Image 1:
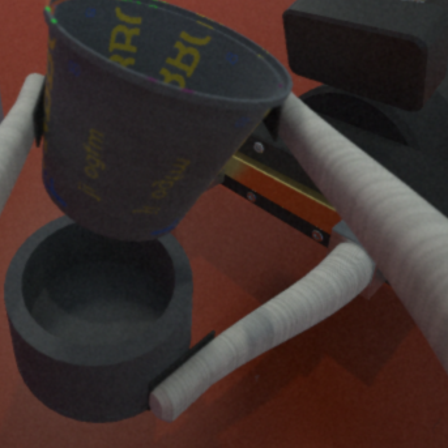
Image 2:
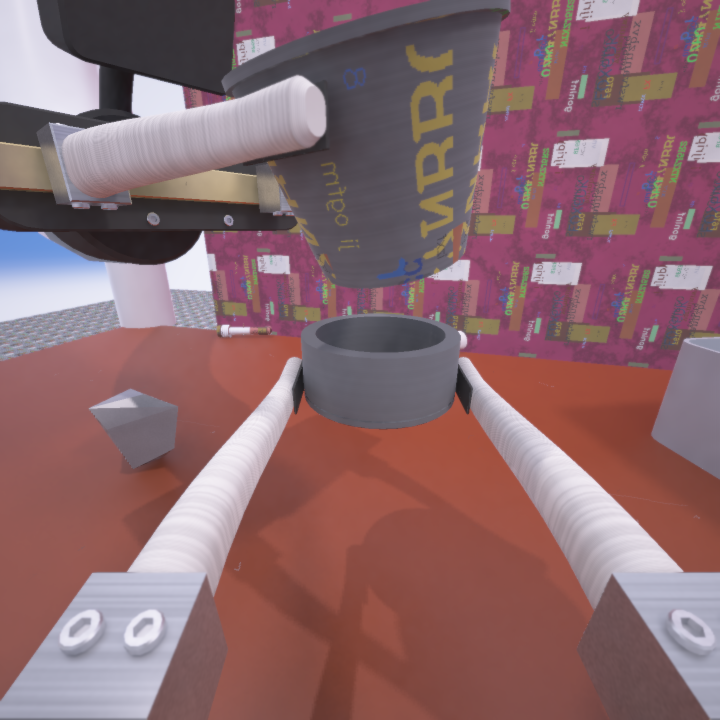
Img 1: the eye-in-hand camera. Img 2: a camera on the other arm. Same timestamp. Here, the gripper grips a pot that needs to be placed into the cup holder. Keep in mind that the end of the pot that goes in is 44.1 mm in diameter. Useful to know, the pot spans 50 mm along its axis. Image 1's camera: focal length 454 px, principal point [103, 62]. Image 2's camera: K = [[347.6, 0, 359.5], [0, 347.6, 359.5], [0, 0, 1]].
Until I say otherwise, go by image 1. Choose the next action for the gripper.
Tilt the pot's tail end 19° to the left, pivoting on its leading end. Shift the pot 6.2 mm to the left and 7.9 mm toward the viewer. Then slide it straight in.
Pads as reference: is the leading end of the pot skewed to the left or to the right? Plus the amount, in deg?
left, 19°
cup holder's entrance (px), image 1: [98, 272]
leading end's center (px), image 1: [113, 183]
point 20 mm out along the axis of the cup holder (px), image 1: [94, 221]
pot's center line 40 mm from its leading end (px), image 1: [156, 67]
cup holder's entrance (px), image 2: [380, 331]
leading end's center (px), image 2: [392, 256]
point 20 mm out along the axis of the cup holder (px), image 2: [381, 275]
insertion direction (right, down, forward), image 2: [0.00, 0.94, 0.35]
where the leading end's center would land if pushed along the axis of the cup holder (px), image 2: [389, 339]
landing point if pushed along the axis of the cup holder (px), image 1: [116, 251]
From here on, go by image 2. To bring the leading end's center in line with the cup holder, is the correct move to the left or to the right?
left
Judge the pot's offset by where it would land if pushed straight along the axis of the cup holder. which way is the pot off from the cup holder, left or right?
right
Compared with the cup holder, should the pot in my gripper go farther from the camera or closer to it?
It should go farther from the camera.
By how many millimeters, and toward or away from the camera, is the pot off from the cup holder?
9.4 mm toward the camera.
